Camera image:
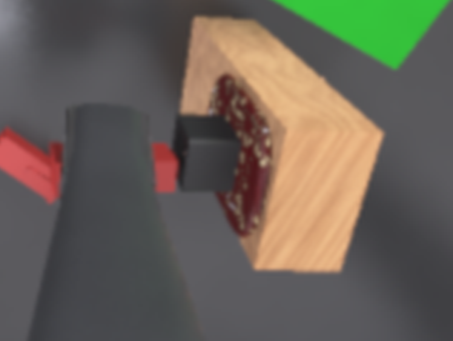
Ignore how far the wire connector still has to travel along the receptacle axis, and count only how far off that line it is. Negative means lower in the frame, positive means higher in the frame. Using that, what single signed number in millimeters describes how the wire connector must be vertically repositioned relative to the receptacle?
+3.6 mm
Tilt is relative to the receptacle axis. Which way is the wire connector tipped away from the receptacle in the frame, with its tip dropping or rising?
rising
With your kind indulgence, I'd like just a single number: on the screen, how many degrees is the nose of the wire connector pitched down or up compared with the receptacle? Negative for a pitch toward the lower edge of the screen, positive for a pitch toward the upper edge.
+3°
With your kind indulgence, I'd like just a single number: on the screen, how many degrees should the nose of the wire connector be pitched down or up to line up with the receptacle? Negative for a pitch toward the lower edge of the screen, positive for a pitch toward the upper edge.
-3°
